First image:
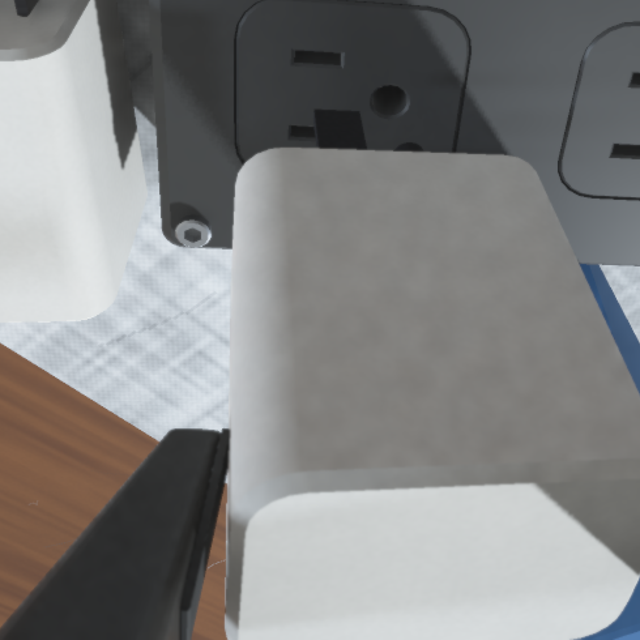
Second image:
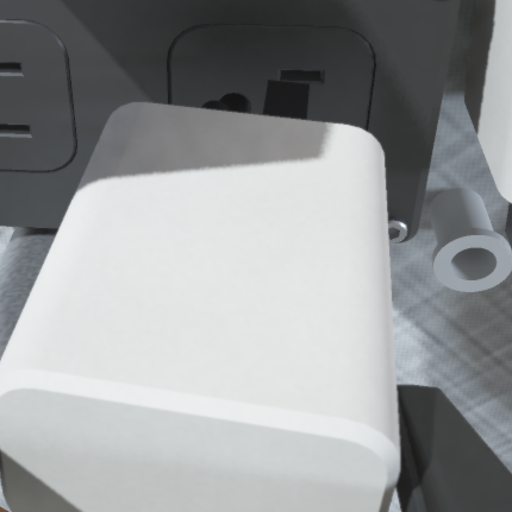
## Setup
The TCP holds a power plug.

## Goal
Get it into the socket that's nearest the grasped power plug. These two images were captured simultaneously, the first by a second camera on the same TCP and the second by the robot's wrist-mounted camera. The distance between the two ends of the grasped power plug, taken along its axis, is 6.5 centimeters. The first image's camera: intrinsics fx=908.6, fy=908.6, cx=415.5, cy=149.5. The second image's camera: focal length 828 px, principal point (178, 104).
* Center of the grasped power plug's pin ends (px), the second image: (252, 115)
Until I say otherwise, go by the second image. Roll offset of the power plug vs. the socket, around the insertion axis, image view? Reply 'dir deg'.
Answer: cw 2.1
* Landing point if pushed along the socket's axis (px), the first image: (366, 122)
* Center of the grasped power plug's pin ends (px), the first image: (367, 152)
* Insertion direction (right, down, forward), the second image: [0.08, -0.54, 0.84]
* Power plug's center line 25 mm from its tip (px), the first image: (390, 267)
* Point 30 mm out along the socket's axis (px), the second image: (269, 226)
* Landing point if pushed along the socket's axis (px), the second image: (252, 88)
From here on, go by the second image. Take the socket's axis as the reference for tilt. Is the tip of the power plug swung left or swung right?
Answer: It's swung right.
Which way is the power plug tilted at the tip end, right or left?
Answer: Right
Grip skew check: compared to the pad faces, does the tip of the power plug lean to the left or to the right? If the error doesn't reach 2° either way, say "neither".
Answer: Right
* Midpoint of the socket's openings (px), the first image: (350, 99)
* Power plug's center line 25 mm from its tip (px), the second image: (233, 217)
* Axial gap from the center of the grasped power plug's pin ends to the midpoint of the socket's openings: 8.2 mm
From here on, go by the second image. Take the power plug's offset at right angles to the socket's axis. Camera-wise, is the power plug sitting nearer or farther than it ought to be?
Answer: nearer
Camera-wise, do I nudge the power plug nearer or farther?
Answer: farther
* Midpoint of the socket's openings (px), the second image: (268, 108)
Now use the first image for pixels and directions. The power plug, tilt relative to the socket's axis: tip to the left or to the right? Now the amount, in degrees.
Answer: 5.2° left
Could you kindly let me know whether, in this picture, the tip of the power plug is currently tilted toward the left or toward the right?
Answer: The tip is tilted toward the left.
